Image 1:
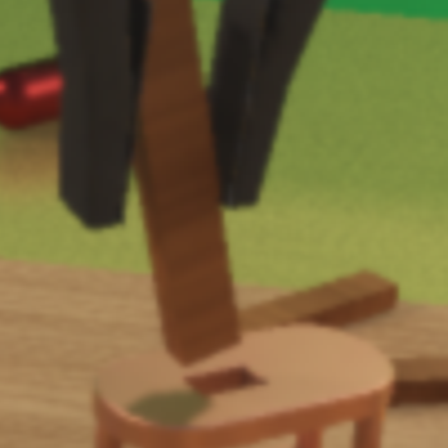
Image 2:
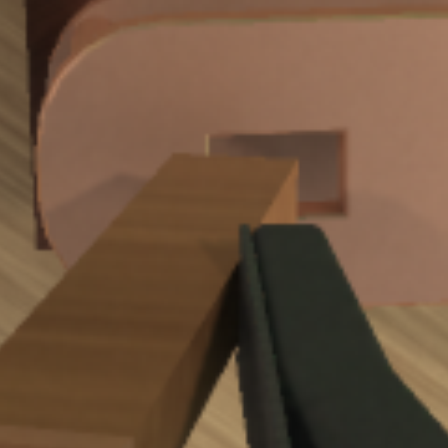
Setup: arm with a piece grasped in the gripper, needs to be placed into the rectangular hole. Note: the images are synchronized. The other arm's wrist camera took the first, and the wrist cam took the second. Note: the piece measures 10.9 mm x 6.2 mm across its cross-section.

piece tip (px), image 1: (204, 350)
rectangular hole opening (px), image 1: (224, 379)
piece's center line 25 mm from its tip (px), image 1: (182, 215)
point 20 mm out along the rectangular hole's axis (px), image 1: (234, 267)
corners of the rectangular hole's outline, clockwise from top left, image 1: (180, 376), (243, 363), (267, 382), (204, 396)
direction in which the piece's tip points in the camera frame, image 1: [0.16, 0.75, 0.64]
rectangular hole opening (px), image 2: (277, 176)
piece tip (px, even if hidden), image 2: (236, 188)
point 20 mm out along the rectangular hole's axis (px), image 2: (301, 237)
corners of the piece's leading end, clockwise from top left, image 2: (182, 159), (291, 164), (290, 218), (182, 212)
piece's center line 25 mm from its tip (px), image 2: (175, 277)
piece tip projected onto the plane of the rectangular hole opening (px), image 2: (231, 172)
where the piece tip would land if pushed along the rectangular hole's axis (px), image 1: (201, 383)
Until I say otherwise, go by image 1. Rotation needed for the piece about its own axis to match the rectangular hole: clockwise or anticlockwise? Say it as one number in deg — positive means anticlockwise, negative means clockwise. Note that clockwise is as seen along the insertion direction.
+1.4
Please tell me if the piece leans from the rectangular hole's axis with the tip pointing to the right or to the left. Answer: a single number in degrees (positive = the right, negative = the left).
+11.7
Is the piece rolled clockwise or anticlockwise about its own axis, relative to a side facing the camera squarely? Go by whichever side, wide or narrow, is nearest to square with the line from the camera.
anticlockwise
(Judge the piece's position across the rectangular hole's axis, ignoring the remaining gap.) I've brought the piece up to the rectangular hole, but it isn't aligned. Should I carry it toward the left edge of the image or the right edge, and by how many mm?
The right edge, 3.7 mm
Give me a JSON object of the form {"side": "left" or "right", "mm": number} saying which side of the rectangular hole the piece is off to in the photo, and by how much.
{"side": "left", "mm": 3.7}
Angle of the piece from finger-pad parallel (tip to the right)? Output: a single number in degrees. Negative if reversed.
+14.3
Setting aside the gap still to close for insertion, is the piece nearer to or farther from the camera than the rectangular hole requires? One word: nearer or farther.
nearer
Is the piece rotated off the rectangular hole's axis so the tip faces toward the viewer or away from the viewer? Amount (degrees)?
8.4° away
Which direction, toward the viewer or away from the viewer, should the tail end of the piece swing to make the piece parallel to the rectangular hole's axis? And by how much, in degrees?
8.4° away
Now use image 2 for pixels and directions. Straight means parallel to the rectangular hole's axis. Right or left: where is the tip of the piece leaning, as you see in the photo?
right
